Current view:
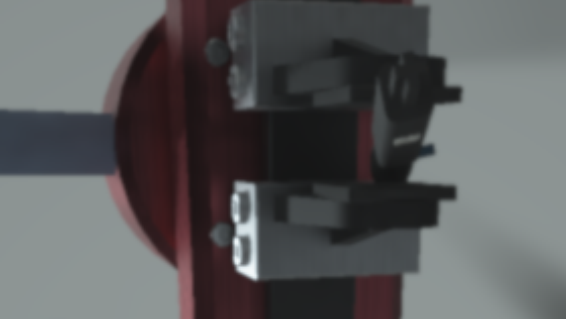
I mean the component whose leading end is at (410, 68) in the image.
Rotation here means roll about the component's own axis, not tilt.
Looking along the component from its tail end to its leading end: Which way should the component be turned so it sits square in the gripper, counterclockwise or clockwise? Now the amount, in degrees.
12° counterclockwise

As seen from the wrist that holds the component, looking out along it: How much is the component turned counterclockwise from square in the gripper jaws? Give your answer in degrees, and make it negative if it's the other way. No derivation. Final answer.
-12

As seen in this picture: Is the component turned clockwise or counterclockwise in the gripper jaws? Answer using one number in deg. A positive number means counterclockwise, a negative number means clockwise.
12

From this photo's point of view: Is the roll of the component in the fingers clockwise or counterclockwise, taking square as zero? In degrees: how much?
12° counterclockwise
